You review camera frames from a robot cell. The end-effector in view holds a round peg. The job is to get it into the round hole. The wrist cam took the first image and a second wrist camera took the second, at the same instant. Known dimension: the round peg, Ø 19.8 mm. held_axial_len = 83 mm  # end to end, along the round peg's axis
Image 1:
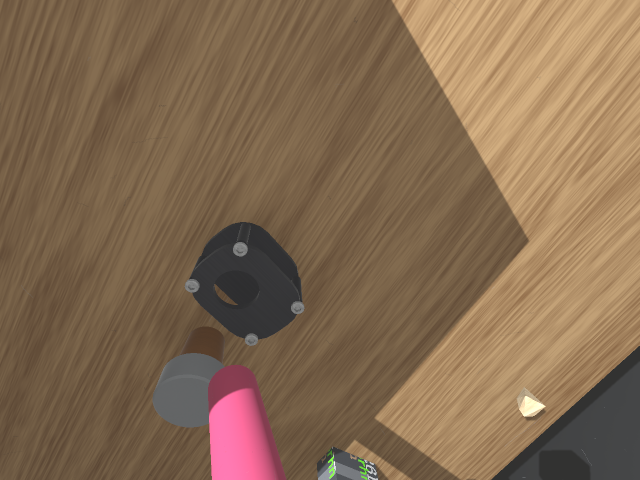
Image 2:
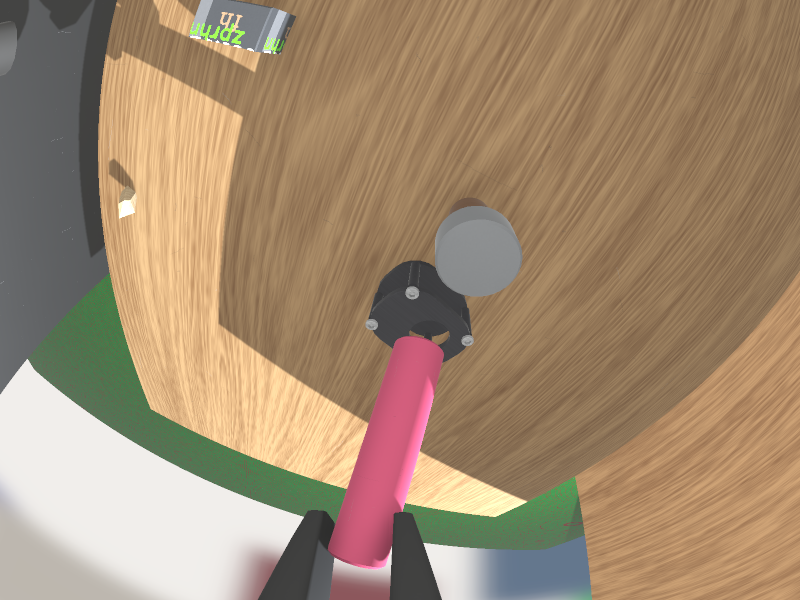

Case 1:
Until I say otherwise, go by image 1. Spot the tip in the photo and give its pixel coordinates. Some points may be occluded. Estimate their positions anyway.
(232, 386)
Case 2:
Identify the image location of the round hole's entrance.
(236, 290)
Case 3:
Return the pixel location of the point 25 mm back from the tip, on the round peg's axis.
(238, 421)
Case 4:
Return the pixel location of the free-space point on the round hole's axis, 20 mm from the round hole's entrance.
(230, 316)
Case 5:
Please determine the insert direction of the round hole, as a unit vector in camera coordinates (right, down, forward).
[-0.07, -0.40, 0.91]
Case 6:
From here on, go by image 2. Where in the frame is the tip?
(419, 347)
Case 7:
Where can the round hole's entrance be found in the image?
(429, 336)
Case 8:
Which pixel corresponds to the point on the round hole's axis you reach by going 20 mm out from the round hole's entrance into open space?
(427, 364)
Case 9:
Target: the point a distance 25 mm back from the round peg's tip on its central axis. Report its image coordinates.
(402, 406)
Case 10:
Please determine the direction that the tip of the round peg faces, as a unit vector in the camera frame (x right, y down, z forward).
[0.27, -0.80, 0.53]
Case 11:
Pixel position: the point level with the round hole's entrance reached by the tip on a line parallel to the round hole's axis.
(423, 297)
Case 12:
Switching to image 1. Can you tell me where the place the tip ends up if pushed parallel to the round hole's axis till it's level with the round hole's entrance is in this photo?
(241, 333)
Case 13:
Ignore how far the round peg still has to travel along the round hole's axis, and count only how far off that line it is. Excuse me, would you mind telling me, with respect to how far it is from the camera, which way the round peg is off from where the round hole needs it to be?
Too far from the camera
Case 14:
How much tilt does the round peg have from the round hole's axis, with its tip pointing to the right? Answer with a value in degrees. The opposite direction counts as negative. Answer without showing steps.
-9
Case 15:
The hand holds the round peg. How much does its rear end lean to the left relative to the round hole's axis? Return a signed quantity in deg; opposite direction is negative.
-9
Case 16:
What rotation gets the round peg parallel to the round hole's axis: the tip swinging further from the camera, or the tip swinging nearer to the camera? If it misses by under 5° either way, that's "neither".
Nearer
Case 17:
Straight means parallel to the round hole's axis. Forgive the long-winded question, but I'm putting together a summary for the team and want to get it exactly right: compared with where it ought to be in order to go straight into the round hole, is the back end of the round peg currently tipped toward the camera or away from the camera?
Toward
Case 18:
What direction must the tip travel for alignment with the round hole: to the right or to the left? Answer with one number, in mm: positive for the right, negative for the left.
-6.0
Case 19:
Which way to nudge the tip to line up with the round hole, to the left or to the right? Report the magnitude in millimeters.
Left, 6.0 mm
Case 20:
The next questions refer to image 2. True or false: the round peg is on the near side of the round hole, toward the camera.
True
